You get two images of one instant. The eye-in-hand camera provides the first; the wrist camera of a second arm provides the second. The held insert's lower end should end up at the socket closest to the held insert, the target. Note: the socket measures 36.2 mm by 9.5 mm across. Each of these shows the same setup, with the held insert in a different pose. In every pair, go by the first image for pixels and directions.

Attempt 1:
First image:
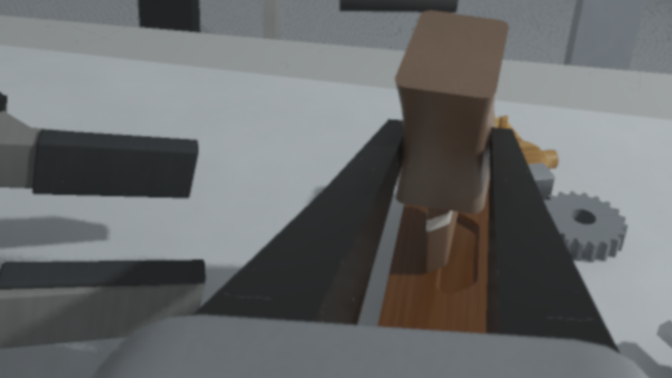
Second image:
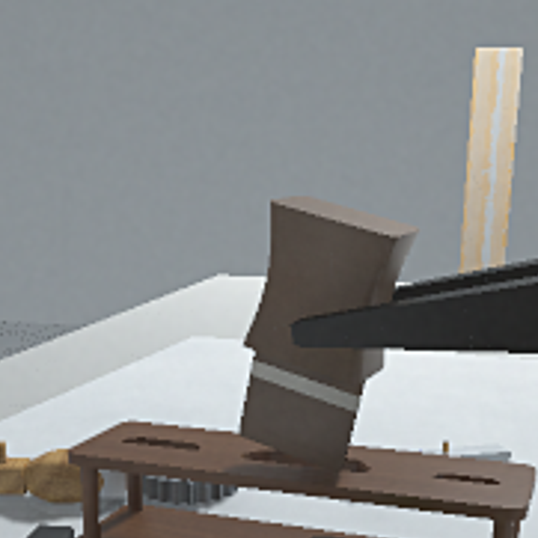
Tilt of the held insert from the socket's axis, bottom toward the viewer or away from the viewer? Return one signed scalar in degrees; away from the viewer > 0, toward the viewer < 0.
13
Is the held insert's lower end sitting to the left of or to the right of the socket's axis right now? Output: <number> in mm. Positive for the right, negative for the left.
-5.2
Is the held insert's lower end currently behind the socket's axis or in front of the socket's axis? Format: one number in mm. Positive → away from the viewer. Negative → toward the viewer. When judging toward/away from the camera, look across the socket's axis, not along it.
2.6

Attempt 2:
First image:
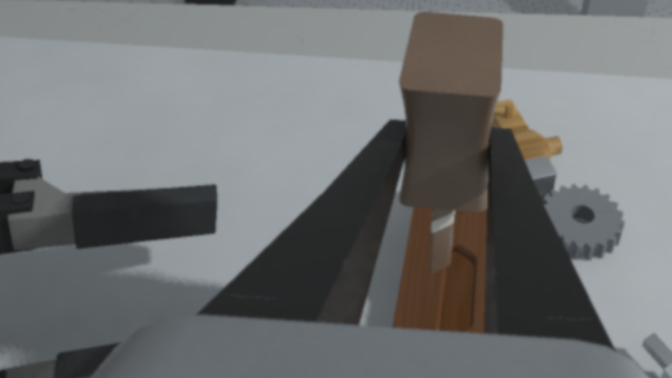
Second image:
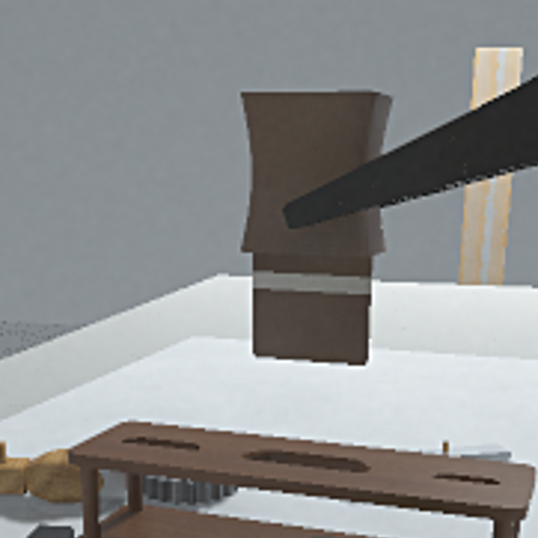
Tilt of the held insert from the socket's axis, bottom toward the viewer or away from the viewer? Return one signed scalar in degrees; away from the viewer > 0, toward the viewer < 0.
0
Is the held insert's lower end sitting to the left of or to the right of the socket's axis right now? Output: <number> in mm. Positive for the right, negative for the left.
-5.6
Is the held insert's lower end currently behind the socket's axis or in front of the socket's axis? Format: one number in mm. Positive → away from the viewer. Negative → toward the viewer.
-2.2

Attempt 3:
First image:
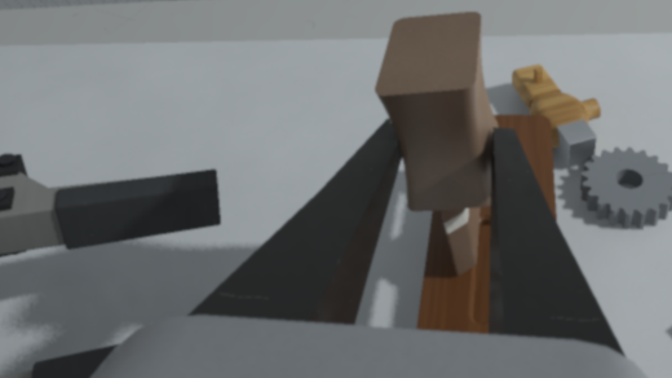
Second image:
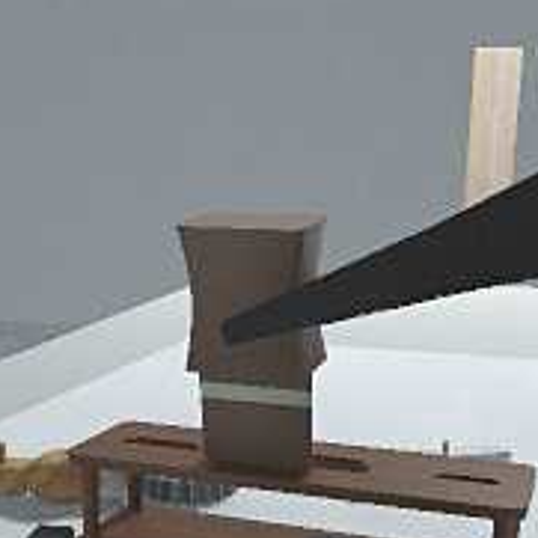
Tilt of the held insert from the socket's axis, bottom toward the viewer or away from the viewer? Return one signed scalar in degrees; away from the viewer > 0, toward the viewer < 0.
-1
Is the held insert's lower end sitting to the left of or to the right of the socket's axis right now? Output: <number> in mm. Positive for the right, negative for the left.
-6.1
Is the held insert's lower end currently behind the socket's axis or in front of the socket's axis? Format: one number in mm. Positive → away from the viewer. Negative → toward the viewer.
11.9

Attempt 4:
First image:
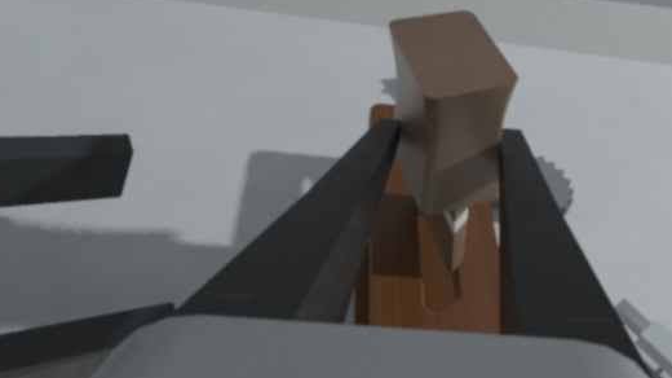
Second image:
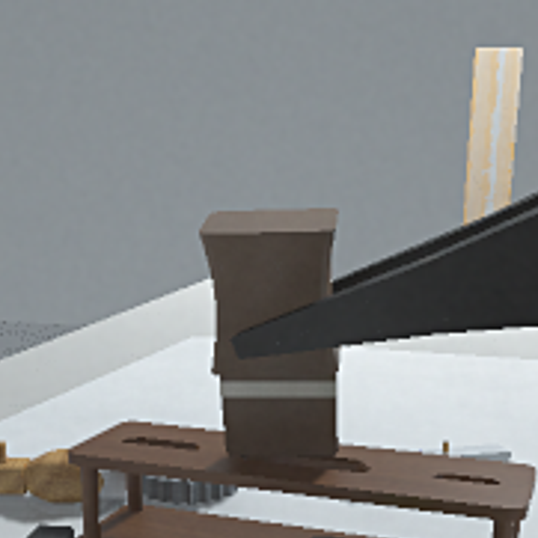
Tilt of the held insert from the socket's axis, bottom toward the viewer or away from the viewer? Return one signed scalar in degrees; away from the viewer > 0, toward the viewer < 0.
4
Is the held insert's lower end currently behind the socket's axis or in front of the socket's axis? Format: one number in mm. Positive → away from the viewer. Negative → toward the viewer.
7.7

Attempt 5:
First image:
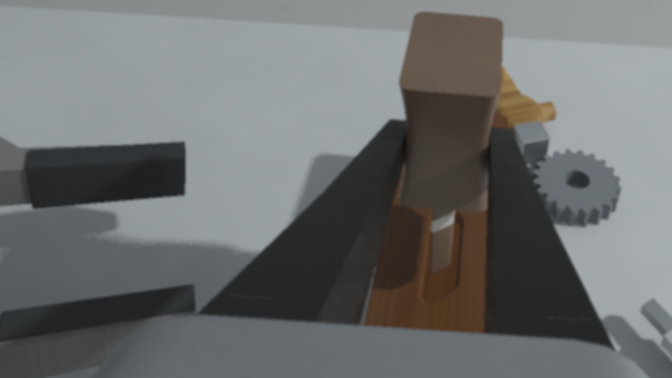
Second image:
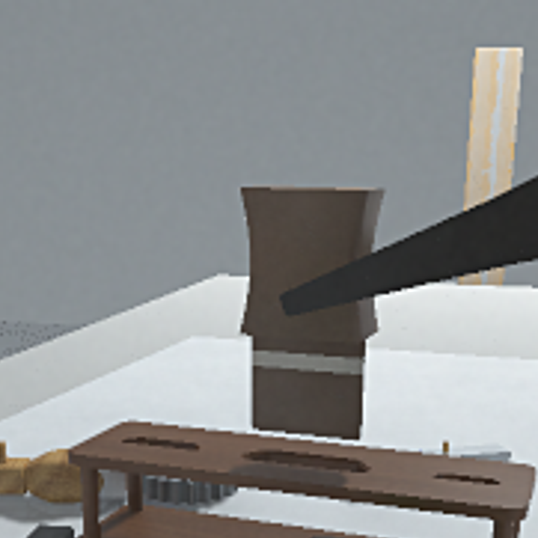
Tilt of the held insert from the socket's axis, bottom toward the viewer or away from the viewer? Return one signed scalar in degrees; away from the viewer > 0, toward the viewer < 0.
0
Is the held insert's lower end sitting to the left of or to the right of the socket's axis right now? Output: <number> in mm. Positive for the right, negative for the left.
0.0
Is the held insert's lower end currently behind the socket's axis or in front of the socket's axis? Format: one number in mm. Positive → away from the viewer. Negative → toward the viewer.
0.0

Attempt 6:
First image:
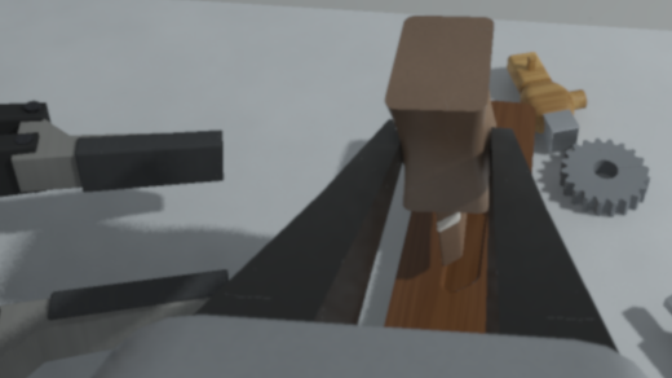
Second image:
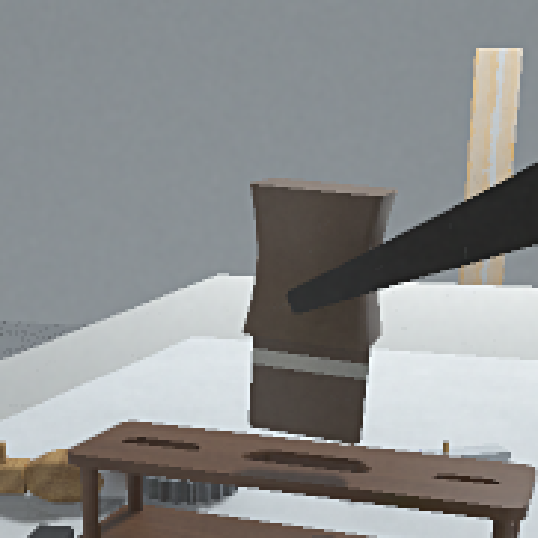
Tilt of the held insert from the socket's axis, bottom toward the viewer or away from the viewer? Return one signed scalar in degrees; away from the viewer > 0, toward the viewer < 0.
4
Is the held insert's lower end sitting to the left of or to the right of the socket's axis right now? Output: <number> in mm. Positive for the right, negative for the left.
-2.9
